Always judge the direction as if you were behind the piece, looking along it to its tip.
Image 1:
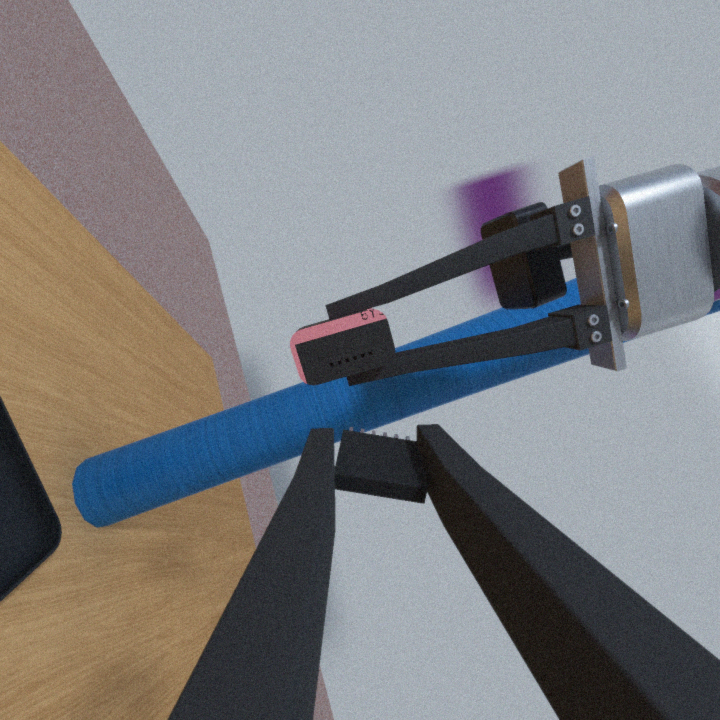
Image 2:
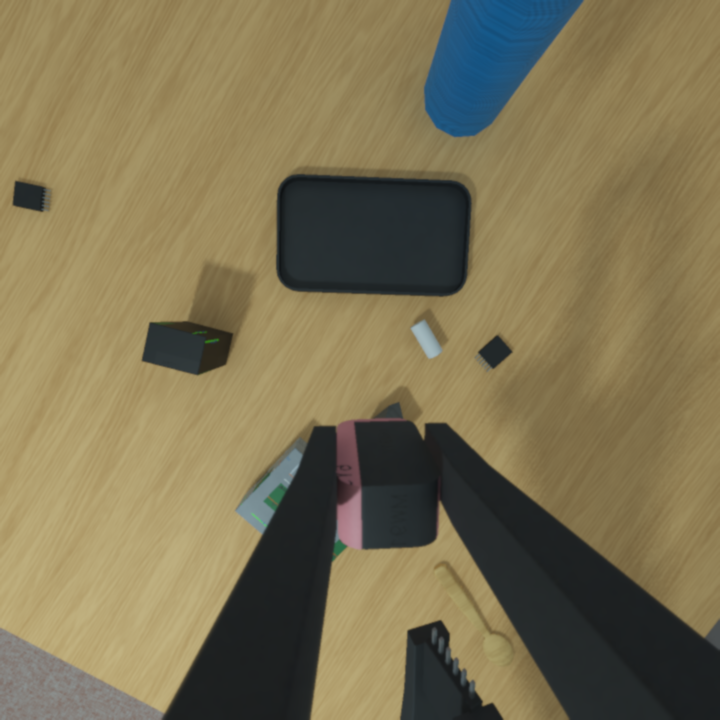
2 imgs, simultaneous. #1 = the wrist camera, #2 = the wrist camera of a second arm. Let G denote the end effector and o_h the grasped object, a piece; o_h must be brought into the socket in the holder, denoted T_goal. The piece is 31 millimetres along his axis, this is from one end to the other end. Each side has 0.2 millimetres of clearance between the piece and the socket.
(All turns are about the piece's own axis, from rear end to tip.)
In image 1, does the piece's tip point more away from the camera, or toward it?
away
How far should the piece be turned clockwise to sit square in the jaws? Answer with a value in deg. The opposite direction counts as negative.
-9
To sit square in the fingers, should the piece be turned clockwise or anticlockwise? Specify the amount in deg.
anticlockwise, 9 degrees
